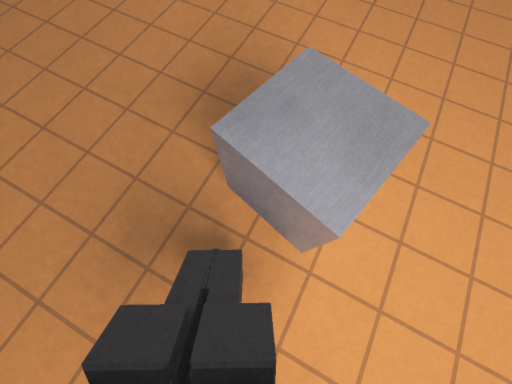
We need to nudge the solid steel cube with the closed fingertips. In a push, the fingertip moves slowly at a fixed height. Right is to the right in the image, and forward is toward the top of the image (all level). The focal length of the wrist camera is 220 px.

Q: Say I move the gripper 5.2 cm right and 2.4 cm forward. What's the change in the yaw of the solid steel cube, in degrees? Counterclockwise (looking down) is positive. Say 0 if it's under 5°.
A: 35

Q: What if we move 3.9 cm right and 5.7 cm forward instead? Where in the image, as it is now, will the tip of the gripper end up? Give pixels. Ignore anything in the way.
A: (288, 162)
